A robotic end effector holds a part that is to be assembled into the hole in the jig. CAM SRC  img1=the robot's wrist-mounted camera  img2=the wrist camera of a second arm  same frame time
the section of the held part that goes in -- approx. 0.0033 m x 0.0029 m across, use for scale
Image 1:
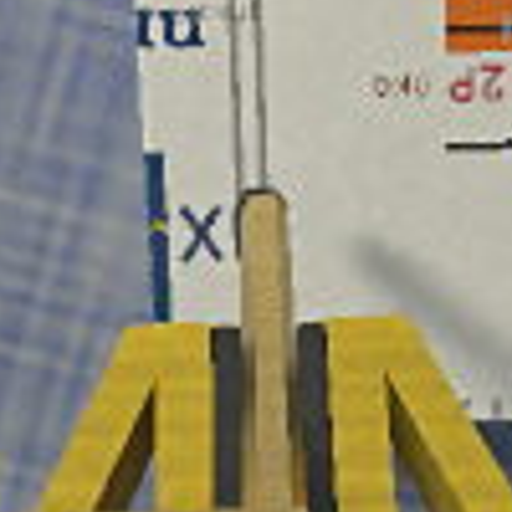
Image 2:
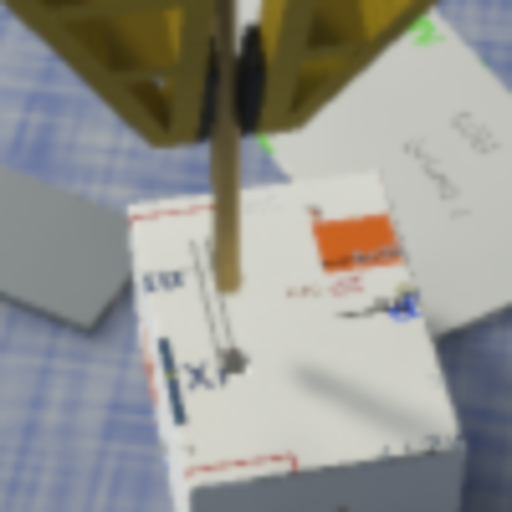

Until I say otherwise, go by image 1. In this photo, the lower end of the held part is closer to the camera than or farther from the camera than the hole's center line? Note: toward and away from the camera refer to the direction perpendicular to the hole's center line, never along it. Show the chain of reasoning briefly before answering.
Image 1: leading end at (264, 212), hole at (262, 213)
Image 2: leading end at (228, 286), hole at (234, 361)
Let g be the gap along the axis, d the offset away from image 1's camera, and s the offset to the right in image 1
s ≈ 0.1 mm
In image 1 it looks -0.1 mm out along the axis: 0.38 g + 0.92 d = -0.1
In image 2 it looks 8.7 mm out along the axis: 0.66 g - 0.74 d + 0.11 s = 8.7
Solving: g = 8.9 mm, d = -3.8 mm
Answer: Closer
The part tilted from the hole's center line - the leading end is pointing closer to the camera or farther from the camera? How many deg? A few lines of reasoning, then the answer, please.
If it were straight, the part would be seen about 22° from end-on
It's seen about 22° from end-on
Its tail end leans 22 - 22 = 0°
Answer: 0°
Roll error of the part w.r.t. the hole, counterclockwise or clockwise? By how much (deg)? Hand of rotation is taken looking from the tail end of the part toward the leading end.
Unclear from this view: somewhere between 10° clockwise and 19° counterclockwise. I'd look again from closer, or from another side.
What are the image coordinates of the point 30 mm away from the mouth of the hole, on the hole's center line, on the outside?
(266, 400)
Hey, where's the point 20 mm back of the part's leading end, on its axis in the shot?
(268, 335)
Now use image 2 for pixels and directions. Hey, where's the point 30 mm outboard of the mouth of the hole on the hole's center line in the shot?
(228, 176)
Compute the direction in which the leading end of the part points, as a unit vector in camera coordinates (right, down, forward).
[-0.01, 0.56, 0.83]
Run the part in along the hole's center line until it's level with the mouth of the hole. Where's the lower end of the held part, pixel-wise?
(229, 337)
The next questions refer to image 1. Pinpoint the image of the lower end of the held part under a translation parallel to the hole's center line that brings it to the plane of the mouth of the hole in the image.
(263, 166)
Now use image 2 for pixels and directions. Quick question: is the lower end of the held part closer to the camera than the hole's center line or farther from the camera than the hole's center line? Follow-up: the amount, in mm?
3.8 mm farther
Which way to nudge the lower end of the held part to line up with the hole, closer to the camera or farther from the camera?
Closer
